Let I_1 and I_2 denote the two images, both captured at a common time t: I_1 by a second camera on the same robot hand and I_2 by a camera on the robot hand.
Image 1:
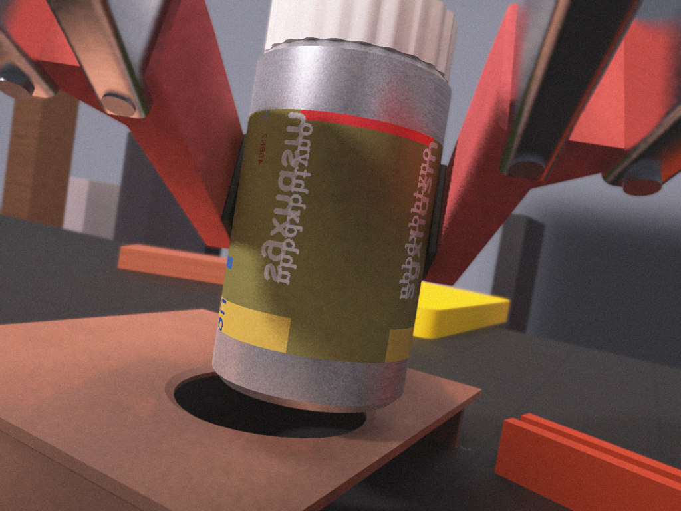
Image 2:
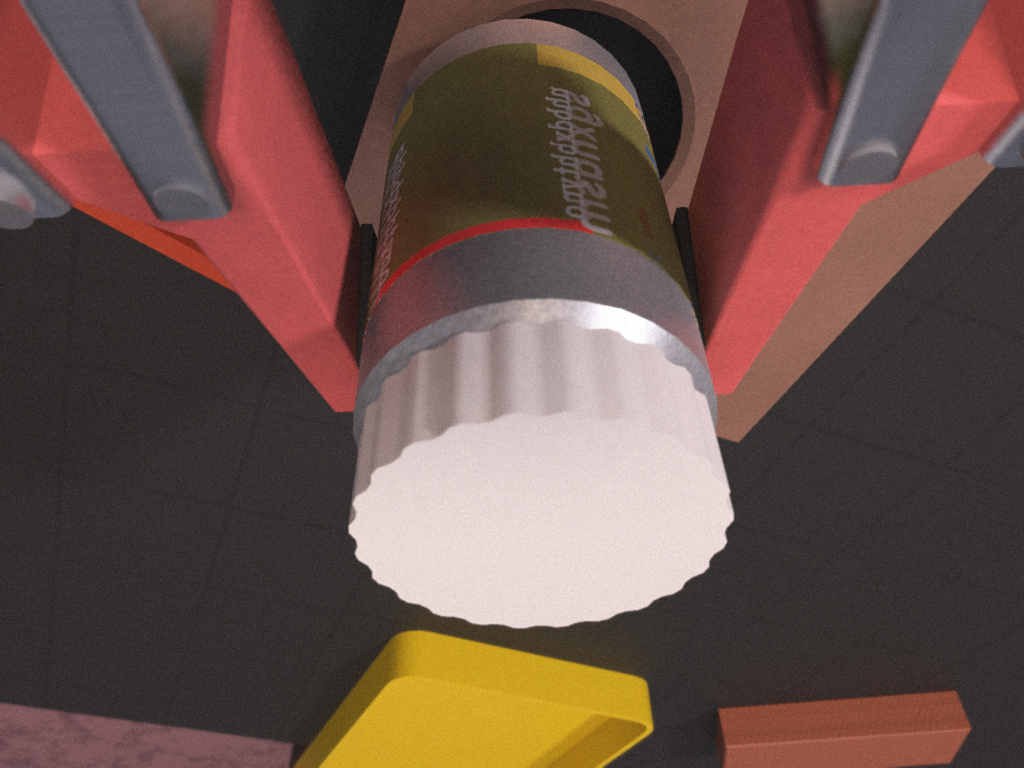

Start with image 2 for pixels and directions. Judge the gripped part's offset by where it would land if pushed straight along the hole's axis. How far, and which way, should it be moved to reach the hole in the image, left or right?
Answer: 7.4 mm right

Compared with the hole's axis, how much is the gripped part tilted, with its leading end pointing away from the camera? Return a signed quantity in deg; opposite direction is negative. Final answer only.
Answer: -1

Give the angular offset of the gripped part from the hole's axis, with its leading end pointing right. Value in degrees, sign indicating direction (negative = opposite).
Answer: 0

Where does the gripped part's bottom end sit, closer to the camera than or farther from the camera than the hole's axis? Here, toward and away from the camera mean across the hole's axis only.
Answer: Closer

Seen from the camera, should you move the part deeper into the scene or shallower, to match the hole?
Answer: Deeper
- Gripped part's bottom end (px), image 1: [307, 382]
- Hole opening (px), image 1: [273, 395]
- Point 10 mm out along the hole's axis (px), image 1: [279, 352]
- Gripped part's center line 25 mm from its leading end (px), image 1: [324, 271]
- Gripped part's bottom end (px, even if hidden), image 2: [518, 137]
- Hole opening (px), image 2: [560, 135]
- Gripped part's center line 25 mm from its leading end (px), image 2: [523, 223]
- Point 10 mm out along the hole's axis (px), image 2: [563, 165]
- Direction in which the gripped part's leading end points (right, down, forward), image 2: [-0.03, -0.73, 0.69]
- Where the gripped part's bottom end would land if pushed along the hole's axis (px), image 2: [517, 122]
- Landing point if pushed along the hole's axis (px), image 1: [303, 405]
